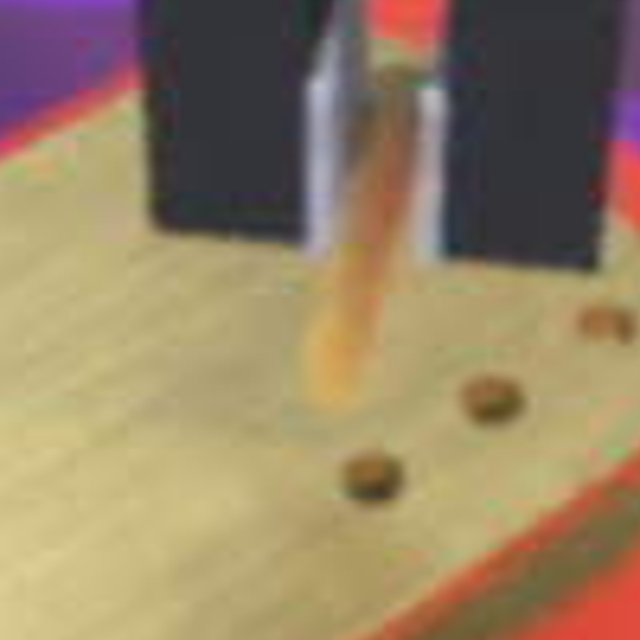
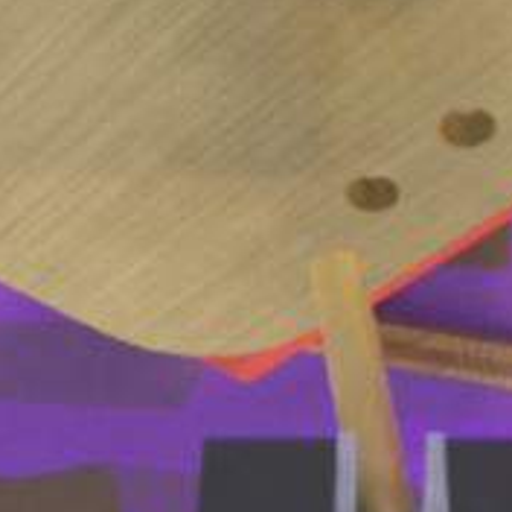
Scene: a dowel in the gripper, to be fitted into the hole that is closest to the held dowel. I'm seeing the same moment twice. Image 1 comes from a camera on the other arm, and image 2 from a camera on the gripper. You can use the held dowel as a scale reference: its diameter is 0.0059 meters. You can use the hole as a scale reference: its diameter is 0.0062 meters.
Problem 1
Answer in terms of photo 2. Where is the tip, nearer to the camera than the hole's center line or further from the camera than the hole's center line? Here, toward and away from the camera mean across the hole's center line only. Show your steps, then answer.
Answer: Photo 2: tip at (336, 268), hole at (372, 193)
Photo 1: tip at (331, 380), hole at (373, 477)
Let g be the gap along the axis, d the offset away from photo 2's camera, and s the offset to the right in photo 2
s ≈ -4.1 mm
In photo 2 it looks 7.9 mm out along the axis: 0.75 g + 0.66 d + 0.01 s = 7.9
In photo 1 it looks 8.9 mm out along the axis: 0.58 g - 0.8 d - 0.12 s = 8.9
Solving: g = 12.1 mm, d = -1.7 mm
Answer: nearer

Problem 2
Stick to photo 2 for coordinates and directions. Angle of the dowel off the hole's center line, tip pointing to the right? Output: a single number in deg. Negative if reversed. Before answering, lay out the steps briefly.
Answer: Tip at (336, 268)
30 mm back along its center line: (383, 505)
If it were straight, that would be at (333, 509)
The difference has a component of 50.7 px to the right
At about 10.04 px/mm, that's 50.7 / 10.04 = 5.0 mm
Its rear end leans asin(5.0 / 30) = 10° that way, so its tip points to the left
Answer: -10

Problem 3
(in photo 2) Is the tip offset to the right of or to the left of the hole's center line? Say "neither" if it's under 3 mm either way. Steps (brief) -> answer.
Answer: Tip at (336, 268), hole at (372, 193)
Gap along the axis ≈ 12.1 mm
Pushed straight in, it lands at (337, 183)
Its miss has a component of 35.5 px to the left
Scale that way ≈ 8.71 px/mm
Offset = 35.5 / 8.71 = 4.1 mm
Answer: left

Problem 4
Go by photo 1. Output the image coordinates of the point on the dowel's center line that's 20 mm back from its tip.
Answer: (365, 241)

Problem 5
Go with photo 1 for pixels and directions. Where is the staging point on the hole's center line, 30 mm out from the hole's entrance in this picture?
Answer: (371, 271)

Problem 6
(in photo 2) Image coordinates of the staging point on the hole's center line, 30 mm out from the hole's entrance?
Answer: (373, 415)

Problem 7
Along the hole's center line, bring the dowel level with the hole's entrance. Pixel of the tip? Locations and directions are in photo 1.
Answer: (333, 458)

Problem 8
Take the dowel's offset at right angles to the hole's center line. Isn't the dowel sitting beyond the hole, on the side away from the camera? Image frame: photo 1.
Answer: Yes

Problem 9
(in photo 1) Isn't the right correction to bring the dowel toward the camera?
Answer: Yes
